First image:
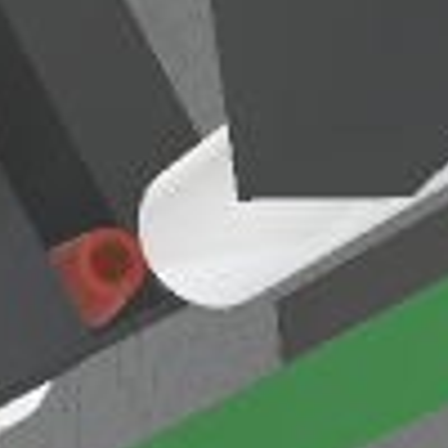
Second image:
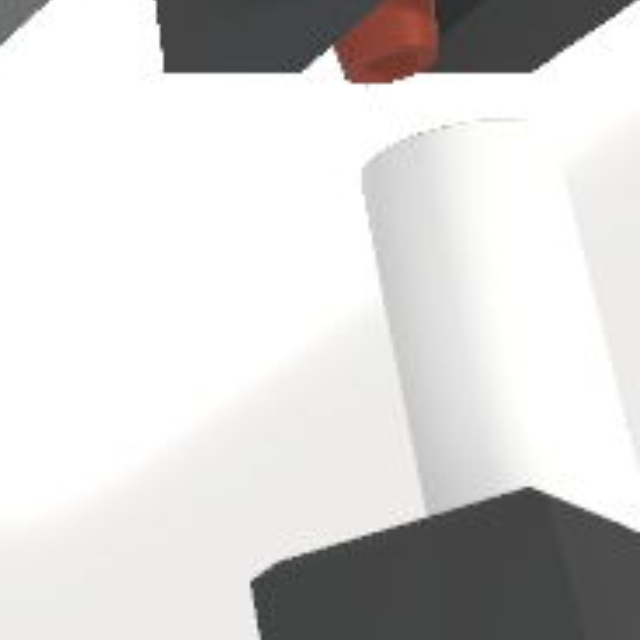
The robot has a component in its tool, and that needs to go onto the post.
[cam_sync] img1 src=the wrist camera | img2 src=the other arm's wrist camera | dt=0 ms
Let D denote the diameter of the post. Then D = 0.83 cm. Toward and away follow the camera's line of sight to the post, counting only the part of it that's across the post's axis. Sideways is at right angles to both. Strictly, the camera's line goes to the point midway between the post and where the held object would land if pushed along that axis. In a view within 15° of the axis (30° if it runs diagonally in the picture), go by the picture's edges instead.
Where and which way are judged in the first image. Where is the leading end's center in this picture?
[208, 233]
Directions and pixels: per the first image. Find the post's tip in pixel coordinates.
[111, 262]
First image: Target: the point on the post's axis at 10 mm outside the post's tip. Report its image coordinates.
[168, 220]
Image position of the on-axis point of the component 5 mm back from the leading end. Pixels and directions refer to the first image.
[240, 212]
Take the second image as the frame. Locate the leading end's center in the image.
[452, 155]
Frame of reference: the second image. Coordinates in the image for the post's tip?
[390, 65]
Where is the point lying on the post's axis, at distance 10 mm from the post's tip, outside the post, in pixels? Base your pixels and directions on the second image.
[416, 179]
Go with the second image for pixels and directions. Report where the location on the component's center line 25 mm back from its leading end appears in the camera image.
[521, 458]
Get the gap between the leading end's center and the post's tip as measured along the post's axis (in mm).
6.8 mm
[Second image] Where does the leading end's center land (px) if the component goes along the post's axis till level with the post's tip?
[434, 80]
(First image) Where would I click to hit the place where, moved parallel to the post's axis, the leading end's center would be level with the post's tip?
[168, 261]
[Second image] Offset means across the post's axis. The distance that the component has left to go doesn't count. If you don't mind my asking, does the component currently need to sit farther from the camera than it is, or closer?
closer
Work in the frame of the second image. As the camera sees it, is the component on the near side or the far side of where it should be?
the far side
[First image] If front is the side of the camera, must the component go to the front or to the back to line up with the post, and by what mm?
To the front, 4.7 mm.
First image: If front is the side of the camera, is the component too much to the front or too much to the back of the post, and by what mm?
Too much to the back, 4.7 mm.
